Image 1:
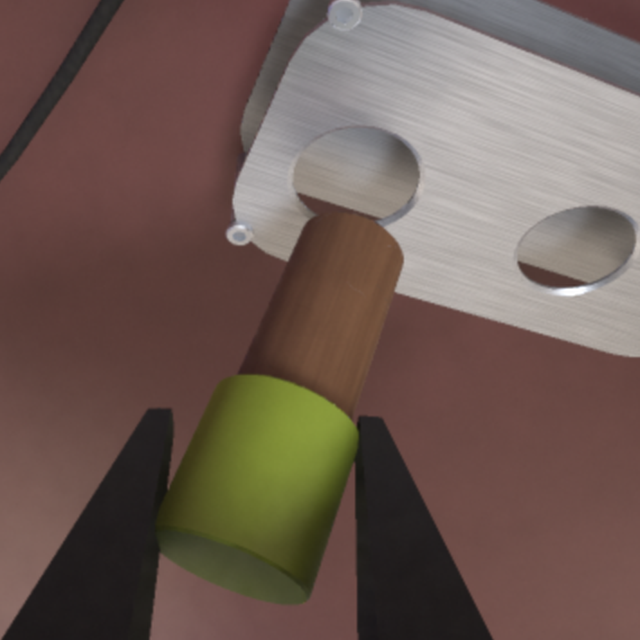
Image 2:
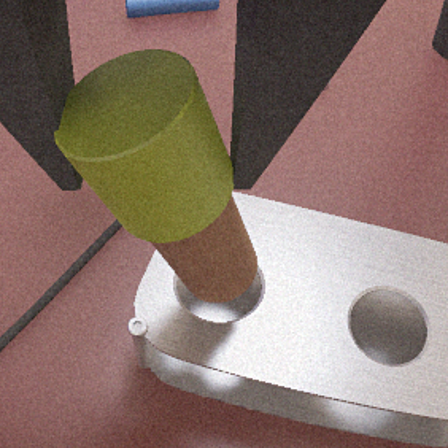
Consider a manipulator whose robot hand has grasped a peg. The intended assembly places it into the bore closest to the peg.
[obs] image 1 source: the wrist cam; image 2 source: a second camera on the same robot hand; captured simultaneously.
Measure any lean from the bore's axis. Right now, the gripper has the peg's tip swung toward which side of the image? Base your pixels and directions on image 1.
Right
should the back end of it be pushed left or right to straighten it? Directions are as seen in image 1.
right
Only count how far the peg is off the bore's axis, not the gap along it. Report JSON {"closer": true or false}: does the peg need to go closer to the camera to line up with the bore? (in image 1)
{"closer": true}
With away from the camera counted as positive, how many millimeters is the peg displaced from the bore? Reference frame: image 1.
4.7 mm
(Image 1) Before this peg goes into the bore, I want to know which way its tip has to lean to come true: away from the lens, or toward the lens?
Away from the lens
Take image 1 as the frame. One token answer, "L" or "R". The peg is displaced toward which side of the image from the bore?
L
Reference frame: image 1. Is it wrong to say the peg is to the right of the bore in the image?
Yes
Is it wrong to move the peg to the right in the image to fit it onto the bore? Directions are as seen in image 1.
No
